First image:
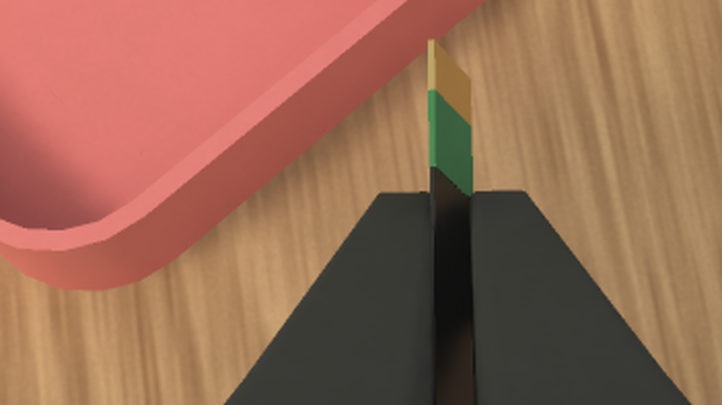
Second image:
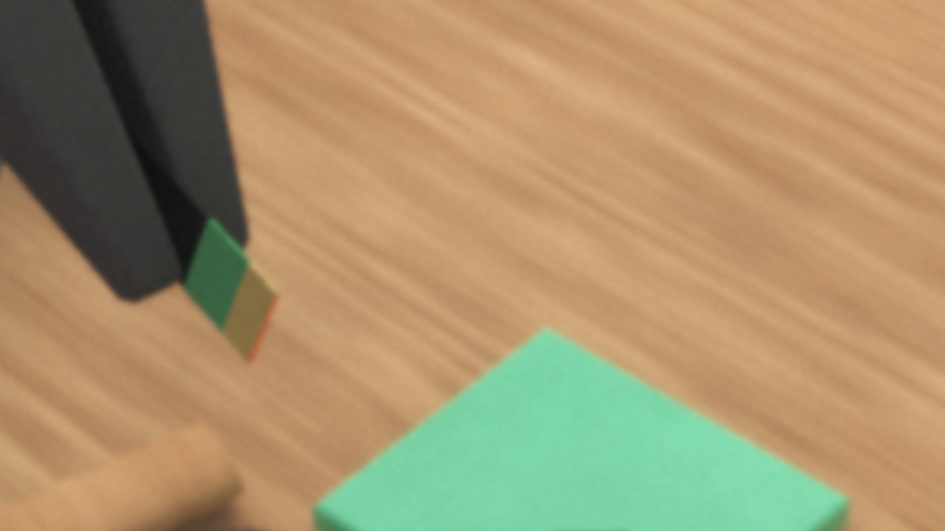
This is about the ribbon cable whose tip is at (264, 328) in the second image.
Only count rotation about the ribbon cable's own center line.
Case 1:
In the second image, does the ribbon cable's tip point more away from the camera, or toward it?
Toward
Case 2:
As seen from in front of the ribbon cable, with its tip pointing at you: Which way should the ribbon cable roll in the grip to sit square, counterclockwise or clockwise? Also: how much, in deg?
Counterclockwise, 22 degrees
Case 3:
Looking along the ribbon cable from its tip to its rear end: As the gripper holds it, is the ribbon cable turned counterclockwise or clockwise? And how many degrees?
Clockwise, 22 degrees
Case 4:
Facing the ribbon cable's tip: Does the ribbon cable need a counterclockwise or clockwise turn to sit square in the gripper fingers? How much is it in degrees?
Counterclockwise, 22 degrees
